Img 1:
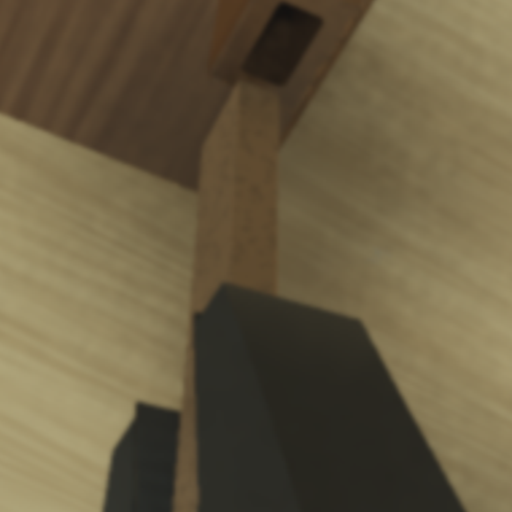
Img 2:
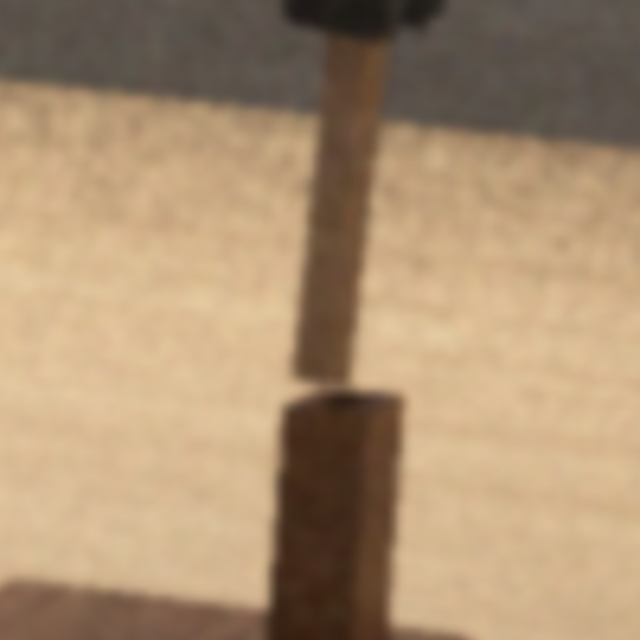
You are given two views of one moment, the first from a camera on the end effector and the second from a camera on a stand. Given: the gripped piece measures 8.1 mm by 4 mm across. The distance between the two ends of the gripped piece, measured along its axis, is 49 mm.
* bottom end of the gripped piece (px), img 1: [240, 122]
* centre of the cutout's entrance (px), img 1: [281, 45]
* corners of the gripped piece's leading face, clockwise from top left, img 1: [239, 77], [281, 94], [241, 164], [201, 148]
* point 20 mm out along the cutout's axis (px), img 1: [265, 197]
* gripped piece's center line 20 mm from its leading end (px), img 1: [234, 257]
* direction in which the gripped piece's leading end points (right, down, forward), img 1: [0.03, -0.59, 0.81]
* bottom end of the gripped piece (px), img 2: [320, 382]
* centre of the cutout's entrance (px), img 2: [344, 398]
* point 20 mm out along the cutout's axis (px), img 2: [357, 200]
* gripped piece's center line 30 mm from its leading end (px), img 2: [354, 77]
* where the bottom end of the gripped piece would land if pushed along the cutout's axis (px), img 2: [318, 410]
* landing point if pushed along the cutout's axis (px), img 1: [243, 102]

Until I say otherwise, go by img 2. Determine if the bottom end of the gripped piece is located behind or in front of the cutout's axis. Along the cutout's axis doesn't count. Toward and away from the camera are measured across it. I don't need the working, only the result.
in front

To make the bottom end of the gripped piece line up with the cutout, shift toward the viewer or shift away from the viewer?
away

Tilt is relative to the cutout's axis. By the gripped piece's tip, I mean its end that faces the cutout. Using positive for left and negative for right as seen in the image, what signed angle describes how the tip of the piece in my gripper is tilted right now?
2°

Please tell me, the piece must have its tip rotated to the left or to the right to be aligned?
To the right.

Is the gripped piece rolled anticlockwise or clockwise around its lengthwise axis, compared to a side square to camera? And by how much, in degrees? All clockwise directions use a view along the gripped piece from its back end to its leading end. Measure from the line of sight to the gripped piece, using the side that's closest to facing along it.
Can't tell exactly from this view: probably between 20° clockwise and 15° anticlockwise. A closer look or another angle would help.

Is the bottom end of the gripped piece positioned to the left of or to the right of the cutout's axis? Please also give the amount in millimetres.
left, 2.4 mm

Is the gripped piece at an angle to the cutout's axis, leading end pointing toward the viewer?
yes

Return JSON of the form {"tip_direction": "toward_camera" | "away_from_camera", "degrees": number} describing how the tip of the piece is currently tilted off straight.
{"tip_direction": "toward_camera", "degrees": 7}

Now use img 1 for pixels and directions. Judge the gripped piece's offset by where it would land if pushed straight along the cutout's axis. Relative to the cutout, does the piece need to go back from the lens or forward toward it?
Forward toward the lens, 6.7 mm.

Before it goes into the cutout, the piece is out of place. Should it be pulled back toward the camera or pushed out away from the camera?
Pulled back
